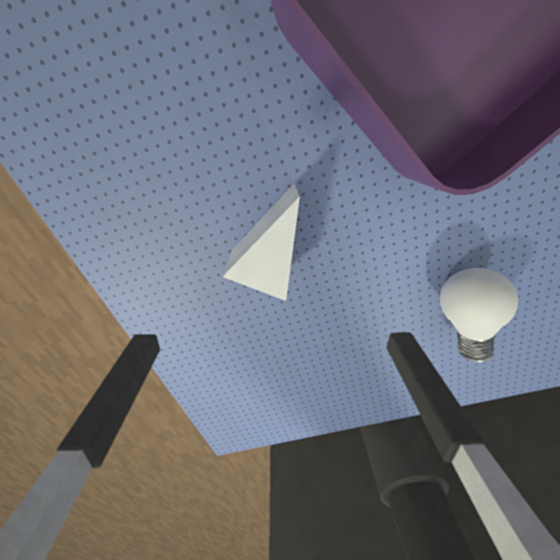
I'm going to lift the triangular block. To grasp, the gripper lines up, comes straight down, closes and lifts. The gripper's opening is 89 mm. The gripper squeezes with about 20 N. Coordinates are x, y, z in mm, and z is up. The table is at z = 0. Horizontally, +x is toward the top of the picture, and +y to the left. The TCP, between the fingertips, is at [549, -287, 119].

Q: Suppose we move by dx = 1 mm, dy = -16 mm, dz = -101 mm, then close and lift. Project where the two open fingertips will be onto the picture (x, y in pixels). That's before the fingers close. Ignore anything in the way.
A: [234, 243] and [359, 243]

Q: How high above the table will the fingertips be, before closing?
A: 17 mm

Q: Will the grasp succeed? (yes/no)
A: yes

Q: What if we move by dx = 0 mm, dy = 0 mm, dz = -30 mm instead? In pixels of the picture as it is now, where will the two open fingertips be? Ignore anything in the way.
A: [181, 300] and [365, 299]

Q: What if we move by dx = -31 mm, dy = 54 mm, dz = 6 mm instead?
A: [40, 409] and [253, 407]

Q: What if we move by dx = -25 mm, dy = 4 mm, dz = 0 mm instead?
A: [162, 386] and [368, 384]
